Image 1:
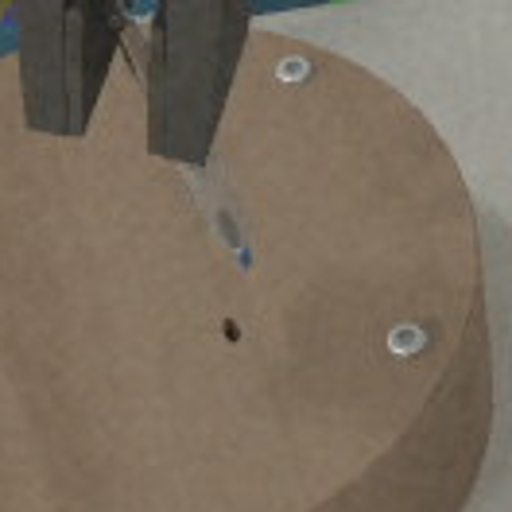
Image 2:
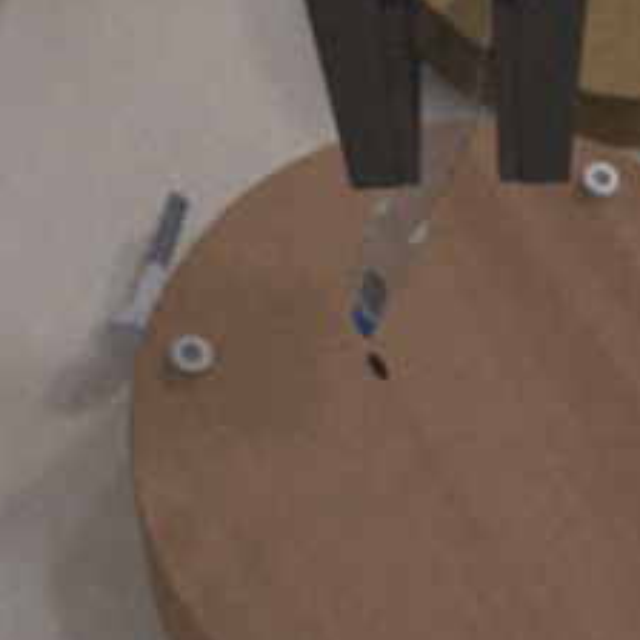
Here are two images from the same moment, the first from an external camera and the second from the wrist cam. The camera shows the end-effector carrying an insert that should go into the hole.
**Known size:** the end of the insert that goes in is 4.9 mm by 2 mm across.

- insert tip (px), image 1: (244, 257)
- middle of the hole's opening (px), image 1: (231, 330)
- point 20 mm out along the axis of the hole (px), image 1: (213, 244)
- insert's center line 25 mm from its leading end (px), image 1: (192, 159)
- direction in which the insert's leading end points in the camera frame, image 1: [0.20, 0.65, 0.74]
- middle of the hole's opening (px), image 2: (377, 366)
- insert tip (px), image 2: (361, 325)
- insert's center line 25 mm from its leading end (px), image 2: (405, 206)
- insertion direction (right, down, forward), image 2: [-0.16, 0.32, 0.93]
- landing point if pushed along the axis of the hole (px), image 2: (353, 377)
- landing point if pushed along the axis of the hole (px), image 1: (257, 320)

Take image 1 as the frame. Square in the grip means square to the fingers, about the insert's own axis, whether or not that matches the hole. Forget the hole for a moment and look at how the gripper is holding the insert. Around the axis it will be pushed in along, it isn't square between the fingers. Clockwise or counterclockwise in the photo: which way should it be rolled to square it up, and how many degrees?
clockwise, 29 degrees

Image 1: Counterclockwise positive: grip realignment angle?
-29°

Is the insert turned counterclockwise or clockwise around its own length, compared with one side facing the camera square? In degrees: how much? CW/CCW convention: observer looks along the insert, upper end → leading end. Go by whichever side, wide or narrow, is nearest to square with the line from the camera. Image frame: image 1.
Unclear from this view: probably between 25° clockwise and 11° counterclockwise. I'd look again from closer, or from another side.

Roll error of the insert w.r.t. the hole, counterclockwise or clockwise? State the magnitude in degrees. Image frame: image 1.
3° clockwise

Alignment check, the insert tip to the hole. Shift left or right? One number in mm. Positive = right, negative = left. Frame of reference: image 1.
-4.1

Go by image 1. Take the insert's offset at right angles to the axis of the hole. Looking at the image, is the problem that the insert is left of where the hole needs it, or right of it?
It's right of it.

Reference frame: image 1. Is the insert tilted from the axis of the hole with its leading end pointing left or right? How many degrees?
10° right

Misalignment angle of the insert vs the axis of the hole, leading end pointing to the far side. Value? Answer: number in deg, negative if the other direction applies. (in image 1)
3

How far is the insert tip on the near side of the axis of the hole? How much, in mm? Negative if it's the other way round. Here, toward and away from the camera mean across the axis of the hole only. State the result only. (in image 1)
-0.6

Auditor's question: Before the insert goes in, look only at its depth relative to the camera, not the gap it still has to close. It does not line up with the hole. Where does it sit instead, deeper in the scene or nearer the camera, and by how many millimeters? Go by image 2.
Nearer the camera, 2.6 mm

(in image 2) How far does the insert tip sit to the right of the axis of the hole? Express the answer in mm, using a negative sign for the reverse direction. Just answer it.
-3.2
